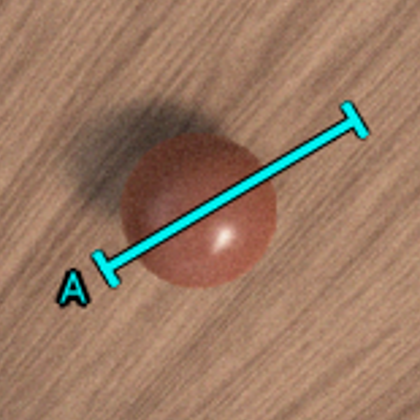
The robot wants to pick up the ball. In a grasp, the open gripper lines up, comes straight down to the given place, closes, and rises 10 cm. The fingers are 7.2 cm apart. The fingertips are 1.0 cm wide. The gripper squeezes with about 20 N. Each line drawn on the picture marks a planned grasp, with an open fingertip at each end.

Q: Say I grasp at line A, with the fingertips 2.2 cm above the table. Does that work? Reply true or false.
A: true
